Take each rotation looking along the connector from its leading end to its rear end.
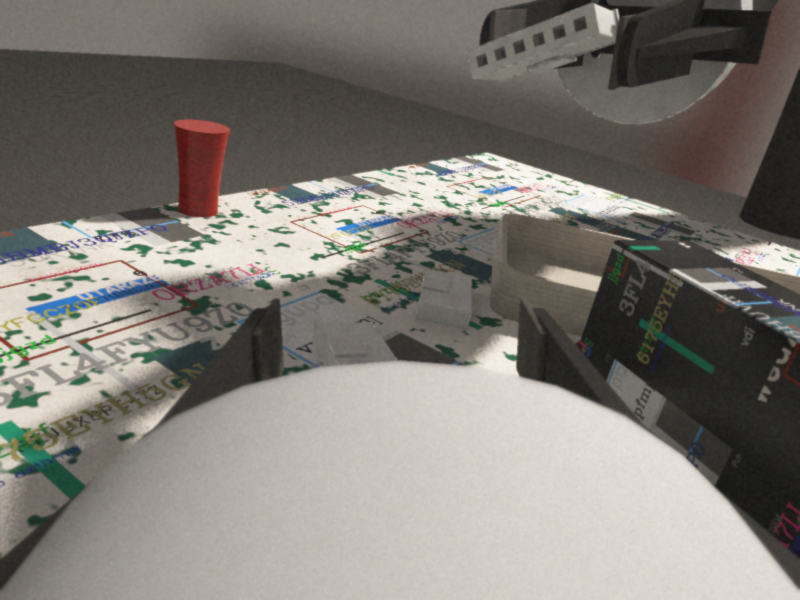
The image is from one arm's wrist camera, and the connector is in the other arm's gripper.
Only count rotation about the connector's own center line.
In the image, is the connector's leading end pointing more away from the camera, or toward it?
toward
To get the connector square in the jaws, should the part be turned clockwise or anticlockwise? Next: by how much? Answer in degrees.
clockwise, 22 degrees
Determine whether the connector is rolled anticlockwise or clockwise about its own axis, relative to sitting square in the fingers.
anticlockwise
